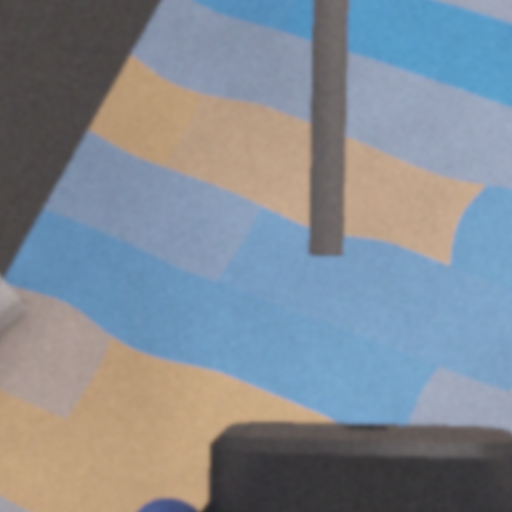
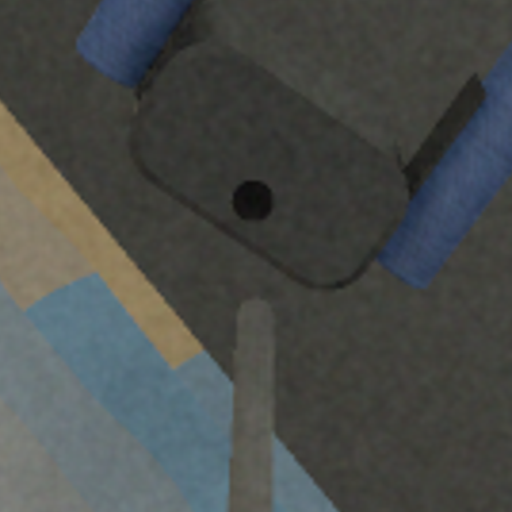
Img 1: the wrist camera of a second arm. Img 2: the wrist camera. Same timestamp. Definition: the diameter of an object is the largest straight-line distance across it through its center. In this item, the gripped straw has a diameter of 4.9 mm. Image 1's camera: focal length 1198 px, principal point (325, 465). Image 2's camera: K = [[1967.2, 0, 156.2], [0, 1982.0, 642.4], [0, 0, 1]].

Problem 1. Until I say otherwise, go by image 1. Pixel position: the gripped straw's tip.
(326, 255)
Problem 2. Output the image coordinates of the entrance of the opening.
(365, 427)
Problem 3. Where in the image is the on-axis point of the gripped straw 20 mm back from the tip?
(328, 108)
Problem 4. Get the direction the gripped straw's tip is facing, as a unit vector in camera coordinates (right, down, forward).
[-0.02, 0.99, 0.14]
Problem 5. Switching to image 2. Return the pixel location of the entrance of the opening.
(253, 201)
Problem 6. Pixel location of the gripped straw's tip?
(255, 315)
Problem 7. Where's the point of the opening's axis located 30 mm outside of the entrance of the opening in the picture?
(250, 258)
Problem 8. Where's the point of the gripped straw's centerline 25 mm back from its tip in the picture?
(253, 375)
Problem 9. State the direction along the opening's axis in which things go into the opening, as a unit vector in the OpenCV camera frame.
[0.05, -0.45, 0.89]
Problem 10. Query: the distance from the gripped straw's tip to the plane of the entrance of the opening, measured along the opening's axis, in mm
23
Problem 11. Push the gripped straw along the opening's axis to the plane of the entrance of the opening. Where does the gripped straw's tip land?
(256, 267)
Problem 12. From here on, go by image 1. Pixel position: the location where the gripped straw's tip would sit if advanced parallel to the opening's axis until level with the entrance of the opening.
(323, 420)
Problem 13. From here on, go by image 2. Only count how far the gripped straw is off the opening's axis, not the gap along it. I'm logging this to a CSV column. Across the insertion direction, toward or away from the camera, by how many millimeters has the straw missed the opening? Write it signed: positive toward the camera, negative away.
-10
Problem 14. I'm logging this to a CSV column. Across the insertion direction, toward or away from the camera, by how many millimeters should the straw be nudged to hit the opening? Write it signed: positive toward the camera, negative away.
10
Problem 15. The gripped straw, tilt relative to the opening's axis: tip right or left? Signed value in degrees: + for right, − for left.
0
